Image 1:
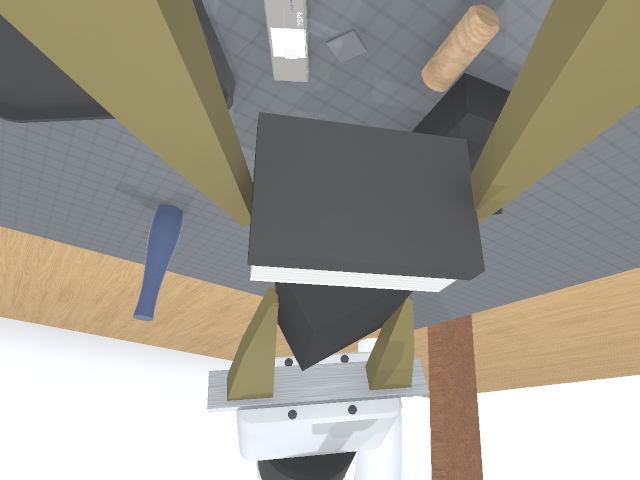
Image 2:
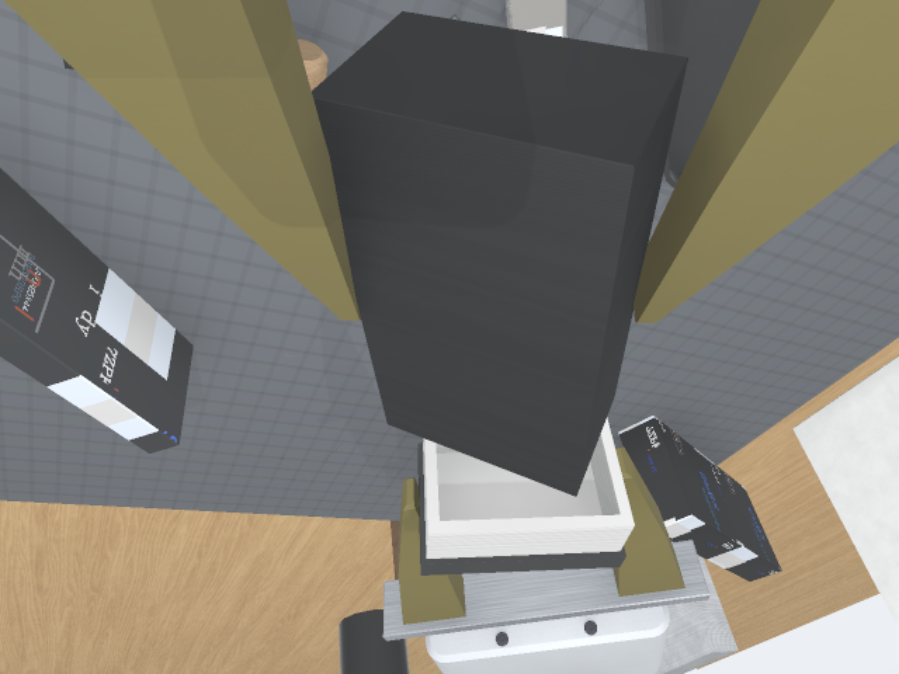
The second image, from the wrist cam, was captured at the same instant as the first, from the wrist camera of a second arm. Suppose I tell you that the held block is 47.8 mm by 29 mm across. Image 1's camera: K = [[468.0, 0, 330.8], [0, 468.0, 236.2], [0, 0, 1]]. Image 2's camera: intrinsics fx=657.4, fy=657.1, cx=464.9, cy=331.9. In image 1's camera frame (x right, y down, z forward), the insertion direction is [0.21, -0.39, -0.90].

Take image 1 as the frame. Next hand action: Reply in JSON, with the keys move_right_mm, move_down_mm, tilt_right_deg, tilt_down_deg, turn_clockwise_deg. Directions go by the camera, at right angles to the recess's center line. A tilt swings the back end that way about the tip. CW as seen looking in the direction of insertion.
{"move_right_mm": -9.5, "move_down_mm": -0.8, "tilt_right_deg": -7, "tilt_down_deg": -1, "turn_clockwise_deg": -29}
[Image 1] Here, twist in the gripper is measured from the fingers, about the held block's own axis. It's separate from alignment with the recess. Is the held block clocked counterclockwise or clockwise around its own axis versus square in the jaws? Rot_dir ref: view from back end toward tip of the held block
Clockwise
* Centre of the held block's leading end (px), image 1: (353, 265)
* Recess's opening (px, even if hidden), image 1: (347, 228)
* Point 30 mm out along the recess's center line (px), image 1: (326, 262)
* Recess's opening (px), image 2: (524, 468)
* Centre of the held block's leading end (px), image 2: (501, 411)
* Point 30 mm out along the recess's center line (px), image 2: (540, 405)
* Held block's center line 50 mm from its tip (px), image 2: (500, 261)
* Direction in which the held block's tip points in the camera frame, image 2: [0.05, 0.65, 0.76]
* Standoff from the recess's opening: 29.0 mm
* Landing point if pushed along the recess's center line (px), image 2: (490, 471)
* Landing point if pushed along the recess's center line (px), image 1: (377, 233)
